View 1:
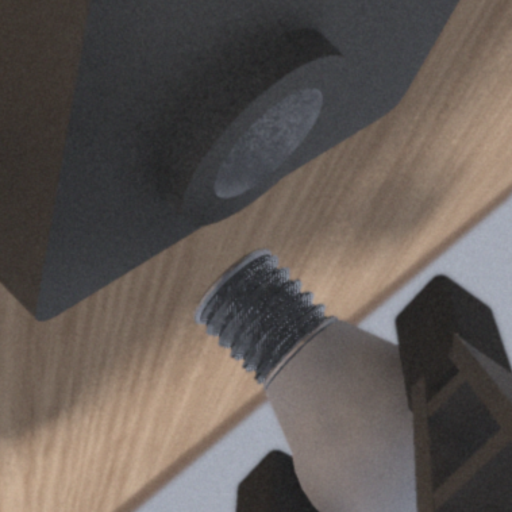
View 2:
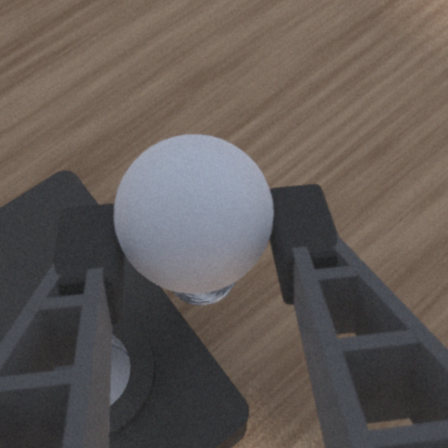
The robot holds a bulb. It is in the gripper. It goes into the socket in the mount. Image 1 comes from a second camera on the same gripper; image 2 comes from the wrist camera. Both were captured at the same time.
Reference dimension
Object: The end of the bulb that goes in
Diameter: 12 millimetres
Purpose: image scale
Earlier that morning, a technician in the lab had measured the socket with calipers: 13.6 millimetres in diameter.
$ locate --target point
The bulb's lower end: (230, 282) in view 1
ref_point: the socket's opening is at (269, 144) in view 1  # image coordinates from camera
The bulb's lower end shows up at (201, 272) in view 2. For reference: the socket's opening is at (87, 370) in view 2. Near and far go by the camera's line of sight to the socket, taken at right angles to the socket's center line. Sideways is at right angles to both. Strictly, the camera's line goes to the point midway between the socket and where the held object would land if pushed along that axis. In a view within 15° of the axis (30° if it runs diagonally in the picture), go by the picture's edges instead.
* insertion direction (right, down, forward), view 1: [-0.70, -0.71, 0.05]
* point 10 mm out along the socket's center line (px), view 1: (345, 220)

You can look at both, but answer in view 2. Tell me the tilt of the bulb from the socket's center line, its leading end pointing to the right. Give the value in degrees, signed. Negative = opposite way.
0

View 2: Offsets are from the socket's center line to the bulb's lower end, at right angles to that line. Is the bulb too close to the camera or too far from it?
Too far

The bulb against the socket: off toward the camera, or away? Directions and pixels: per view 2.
away

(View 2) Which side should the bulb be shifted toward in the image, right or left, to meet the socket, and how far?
Left, 23 mm

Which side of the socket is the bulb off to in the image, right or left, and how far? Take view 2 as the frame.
Right, 23 mm
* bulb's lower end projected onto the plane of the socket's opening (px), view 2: (201, 275)
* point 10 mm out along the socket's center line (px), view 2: (76, 356)
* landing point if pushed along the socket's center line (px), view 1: (220, 272)
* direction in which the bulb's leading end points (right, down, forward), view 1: [-0.71, -0.70, 0.05]
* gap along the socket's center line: 2 mm
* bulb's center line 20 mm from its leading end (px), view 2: (196, 228)
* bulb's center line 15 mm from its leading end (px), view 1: (323, 376)
